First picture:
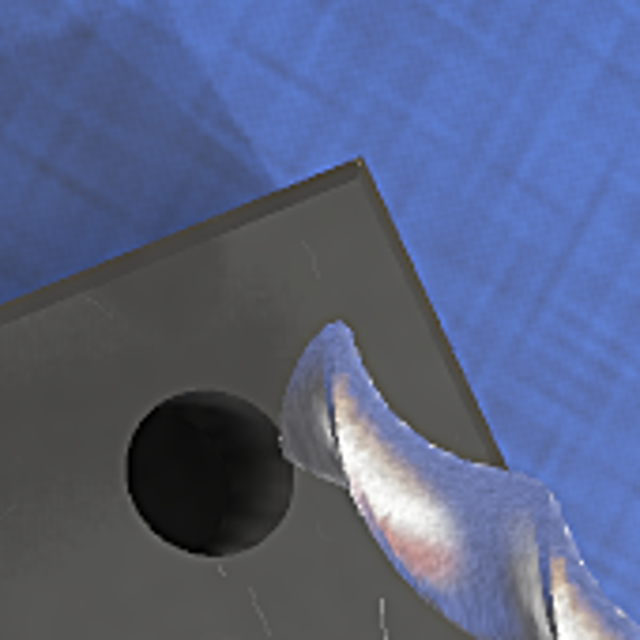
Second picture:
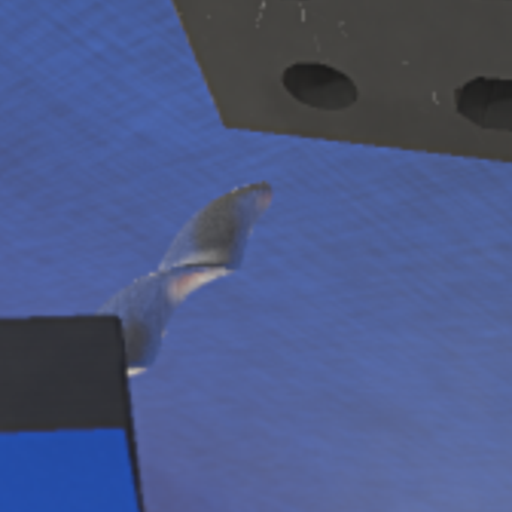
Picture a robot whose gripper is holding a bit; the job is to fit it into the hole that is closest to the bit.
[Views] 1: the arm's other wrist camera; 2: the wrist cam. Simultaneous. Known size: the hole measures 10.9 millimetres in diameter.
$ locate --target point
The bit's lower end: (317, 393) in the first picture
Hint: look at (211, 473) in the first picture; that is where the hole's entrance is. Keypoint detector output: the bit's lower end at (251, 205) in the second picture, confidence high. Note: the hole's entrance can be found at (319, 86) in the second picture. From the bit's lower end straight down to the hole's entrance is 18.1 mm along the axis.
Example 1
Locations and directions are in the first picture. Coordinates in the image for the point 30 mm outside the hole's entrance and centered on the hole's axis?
(302, 454)
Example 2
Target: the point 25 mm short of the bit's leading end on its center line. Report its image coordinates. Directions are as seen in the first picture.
(536, 588)
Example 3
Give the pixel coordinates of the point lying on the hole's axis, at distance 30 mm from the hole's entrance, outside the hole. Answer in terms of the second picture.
(254, 279)
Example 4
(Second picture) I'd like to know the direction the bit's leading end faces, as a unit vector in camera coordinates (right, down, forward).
[0.51, -0.59, 0.63]
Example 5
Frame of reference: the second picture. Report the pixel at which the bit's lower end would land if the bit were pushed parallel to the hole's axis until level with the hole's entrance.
(290, 93)
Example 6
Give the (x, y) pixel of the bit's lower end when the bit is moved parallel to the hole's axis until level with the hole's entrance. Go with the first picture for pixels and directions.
(260, 411)
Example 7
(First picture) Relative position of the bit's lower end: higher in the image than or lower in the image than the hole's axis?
higher
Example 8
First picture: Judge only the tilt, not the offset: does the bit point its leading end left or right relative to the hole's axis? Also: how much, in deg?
left, 17°
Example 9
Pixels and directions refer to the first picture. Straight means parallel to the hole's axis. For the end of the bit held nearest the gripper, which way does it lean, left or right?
right
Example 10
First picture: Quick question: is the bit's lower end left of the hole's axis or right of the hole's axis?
right
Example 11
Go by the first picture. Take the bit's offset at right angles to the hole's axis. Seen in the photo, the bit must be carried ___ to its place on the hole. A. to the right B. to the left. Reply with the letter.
B
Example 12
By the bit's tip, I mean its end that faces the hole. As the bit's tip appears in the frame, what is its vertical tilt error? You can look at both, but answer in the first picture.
Tip tilted up
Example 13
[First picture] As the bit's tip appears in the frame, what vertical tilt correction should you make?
Tip tilted down
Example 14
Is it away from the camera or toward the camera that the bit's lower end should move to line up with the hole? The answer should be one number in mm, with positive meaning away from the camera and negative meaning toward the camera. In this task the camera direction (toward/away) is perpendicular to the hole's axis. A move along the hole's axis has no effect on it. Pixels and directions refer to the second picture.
-3.9
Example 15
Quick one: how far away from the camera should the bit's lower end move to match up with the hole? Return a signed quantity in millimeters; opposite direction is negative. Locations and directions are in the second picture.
-3.9
